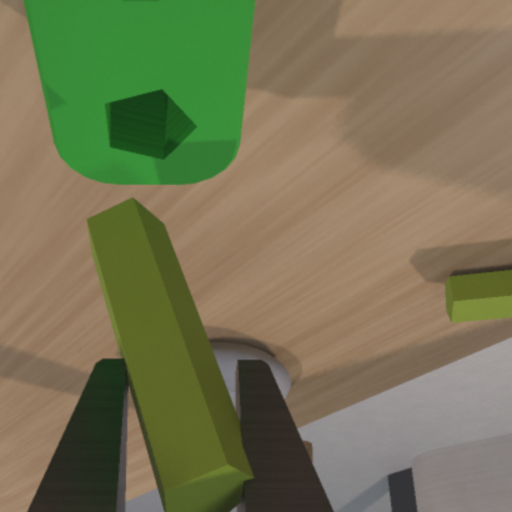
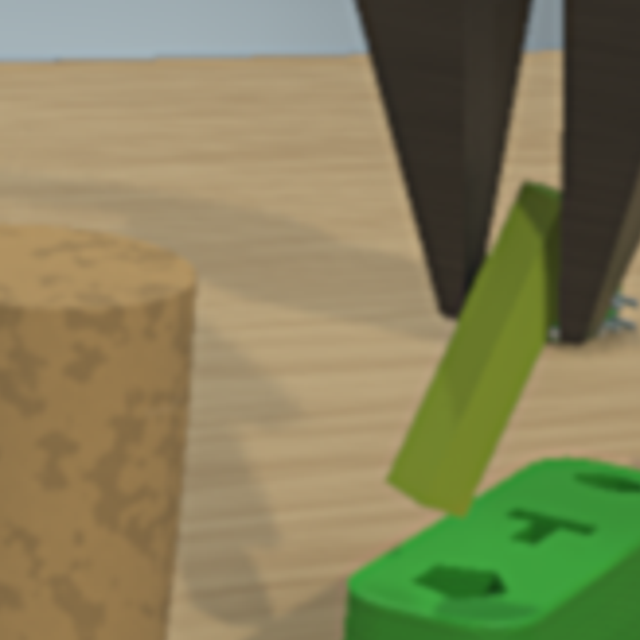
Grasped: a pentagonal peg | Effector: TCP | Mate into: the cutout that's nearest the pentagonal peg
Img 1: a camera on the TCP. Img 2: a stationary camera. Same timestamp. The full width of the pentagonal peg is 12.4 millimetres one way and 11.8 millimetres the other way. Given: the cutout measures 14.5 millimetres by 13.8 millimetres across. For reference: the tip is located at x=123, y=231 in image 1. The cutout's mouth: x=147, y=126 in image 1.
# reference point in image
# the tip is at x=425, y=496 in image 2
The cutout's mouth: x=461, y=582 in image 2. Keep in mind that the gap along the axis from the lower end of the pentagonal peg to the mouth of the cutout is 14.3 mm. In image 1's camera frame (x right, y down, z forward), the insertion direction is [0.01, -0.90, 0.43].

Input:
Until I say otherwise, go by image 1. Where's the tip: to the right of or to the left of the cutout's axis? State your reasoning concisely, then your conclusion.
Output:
Tip at x=123, y=231, cutout at x=147, y=126
Gap along the axis ≈ 14.3 mm
Pushed straight in, it lands at x=126, y=159
Its miss has a component of 19.3 px to the left
Scale that way ≈ 6.37 px/mm
Offset = 19.3 / 6.37 = 3.0 mm
Answer: left

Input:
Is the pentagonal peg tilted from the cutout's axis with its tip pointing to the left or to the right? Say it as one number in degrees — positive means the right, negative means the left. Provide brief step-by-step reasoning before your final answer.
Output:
Tip at x=123, y=231
30 mm back along its center line: x=172, y=381
If it were straight, that would be at x=113, y=411
The difference has a component of 56.1 px to the right
At about 7.54 px/mm, that's 56.1 / 7.54 = 7.4 mm
Its back end leans asin(7.4 / 30) = 14° that way, so its tip points to the left
Answer: -14

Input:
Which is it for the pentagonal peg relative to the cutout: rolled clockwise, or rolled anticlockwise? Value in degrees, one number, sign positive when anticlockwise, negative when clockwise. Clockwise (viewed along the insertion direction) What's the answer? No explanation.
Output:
0

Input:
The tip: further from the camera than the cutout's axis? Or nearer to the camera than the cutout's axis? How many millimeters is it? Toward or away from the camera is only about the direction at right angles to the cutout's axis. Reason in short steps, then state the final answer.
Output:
Image 1: tip at x=123, y=231, cutout at x=147, y=126
Image 2: tip at x=425, y=496, cutout at x=461, y=582
Let g be the gap along the axis, d the offset away from image 1's camera, and s the offset to the right in image 1
s ≈ -3.0 mm
In image 1 it looks 15.5 mm out along the axis: 0.71 g + 0.7 d + 0.01 s = 15.5
In image 2 it looks 11.5 mm out along the axis: 0.94 g - 0.31 d - 0.16 s = 11.5
Solving: g = 14.3 mm, d = 7.7 mm
Answer: 7.7 mm further

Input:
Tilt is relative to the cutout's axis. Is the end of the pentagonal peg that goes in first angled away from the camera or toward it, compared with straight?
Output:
away

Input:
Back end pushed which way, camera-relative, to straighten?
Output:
Away from the camera.

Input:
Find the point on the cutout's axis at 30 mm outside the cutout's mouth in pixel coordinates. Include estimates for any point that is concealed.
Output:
x=141, y=293

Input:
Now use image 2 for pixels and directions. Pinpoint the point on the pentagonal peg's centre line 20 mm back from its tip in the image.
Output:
x=483, y=371

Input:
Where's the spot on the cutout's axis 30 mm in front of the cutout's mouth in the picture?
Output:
x=480, y=384

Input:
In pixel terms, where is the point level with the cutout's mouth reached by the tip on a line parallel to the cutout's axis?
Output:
x=417, y=590

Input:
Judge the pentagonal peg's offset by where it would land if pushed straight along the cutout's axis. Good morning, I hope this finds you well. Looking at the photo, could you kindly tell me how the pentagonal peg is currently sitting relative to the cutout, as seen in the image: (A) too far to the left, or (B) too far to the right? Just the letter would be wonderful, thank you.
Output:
A
